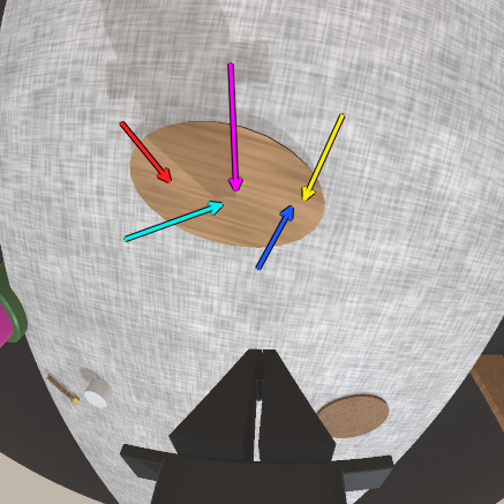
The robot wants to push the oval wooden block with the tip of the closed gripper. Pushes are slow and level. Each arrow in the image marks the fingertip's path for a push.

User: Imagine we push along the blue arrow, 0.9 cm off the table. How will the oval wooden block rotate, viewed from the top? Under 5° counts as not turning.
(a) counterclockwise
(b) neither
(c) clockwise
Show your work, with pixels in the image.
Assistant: The push goes from [258, 267] to [290, 208].
In the image, it goes mostly up.
The center of mass is at [224, 184].
The push's line passes right of the center of mass.
Pushing up, right of the center of mass, turns it counterclockwise.
Answer: a
